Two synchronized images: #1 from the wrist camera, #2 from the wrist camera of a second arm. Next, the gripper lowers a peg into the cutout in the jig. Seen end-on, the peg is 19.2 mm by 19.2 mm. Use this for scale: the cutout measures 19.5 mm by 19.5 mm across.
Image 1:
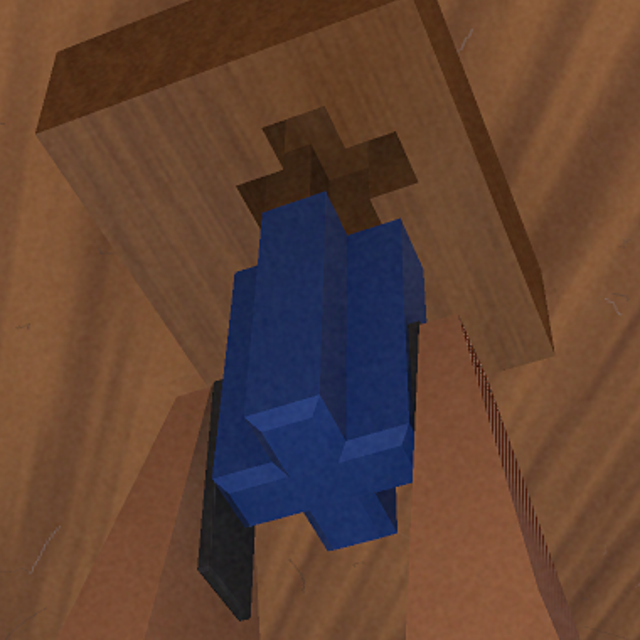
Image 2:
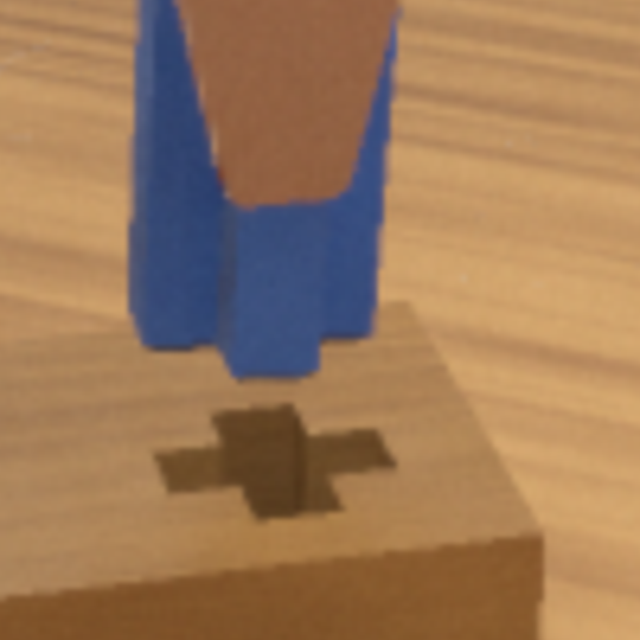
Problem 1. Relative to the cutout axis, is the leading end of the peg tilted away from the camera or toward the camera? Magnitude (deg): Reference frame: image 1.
Away, 4°

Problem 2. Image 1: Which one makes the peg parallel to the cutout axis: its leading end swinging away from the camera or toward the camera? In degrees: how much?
Toward, 4°

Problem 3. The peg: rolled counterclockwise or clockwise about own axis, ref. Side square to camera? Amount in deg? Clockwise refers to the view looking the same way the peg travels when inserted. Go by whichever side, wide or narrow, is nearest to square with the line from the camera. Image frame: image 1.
Counterclockwise, 23°

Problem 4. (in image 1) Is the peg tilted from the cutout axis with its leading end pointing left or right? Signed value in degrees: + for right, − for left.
+1

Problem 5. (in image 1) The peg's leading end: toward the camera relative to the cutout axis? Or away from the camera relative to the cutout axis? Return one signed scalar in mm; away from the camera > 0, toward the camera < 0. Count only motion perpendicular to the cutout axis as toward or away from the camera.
+2.0

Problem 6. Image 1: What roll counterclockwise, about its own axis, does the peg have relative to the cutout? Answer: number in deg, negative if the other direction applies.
0

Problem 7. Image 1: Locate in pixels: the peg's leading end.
(329, 264)

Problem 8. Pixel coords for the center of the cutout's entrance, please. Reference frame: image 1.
(327, 184)

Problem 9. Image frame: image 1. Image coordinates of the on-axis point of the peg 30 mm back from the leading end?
(324, 459)

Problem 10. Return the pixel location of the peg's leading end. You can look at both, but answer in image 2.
(249, 334)

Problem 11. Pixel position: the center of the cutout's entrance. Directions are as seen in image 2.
(274, 460)

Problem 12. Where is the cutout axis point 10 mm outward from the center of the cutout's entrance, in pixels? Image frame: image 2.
(273, 353)

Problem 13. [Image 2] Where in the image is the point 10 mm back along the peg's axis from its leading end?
(255, 222)

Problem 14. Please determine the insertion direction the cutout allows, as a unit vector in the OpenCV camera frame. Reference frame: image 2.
[0.01, 0.88, 0.48]

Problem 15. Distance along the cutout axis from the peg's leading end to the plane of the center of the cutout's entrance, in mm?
11.7 mm

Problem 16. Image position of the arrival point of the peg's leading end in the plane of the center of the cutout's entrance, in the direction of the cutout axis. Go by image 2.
(250, 460)

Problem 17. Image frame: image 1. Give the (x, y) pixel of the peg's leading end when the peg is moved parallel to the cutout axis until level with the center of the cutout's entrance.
(329, 198)

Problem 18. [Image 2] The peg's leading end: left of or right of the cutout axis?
Left

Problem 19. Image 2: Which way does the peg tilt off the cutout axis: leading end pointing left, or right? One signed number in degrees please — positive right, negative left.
-4

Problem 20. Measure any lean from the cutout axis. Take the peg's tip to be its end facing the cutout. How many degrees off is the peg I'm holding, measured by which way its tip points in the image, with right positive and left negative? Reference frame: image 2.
-4°
